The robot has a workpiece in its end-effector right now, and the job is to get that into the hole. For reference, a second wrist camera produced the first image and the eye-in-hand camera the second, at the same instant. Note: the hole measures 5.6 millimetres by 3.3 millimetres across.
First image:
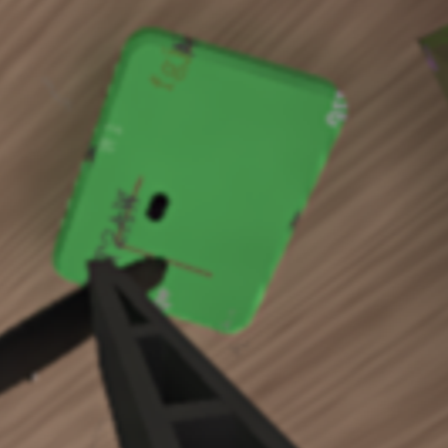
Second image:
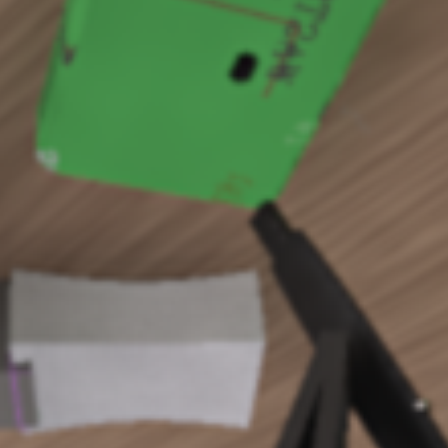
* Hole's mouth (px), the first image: (157, 207)
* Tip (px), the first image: (158, 271)
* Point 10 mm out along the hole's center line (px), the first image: (157, 230)
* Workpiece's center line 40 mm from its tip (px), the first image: (8, 359)
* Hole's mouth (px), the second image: (244, 68)
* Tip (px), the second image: (261, 212)
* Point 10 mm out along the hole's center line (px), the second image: (250, 124)
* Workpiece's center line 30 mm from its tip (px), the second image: (392, 415)
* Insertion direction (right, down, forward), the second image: [-0.16, -0.86, 0.49]
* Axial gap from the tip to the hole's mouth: 24.7 mm
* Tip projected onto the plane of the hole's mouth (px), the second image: (243, 66)
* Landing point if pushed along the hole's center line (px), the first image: (157, 208)
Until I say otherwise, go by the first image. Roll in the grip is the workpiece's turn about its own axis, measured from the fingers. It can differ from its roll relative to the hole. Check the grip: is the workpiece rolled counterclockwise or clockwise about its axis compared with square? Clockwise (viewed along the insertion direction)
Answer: Clockwise
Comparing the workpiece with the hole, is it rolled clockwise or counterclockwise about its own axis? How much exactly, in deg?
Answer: Can't tell exactly from this view: somewhere between 10° clockwise and 20° counterclockwise. I'd look again from closer, or from another side.
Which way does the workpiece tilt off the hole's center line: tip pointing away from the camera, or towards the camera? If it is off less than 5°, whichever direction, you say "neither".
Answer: Away
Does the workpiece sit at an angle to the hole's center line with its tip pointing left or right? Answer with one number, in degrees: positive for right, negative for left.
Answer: 24
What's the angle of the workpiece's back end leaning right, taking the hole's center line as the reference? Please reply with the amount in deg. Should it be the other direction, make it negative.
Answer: -24
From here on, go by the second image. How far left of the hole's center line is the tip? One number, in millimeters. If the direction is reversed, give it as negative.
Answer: 0.0
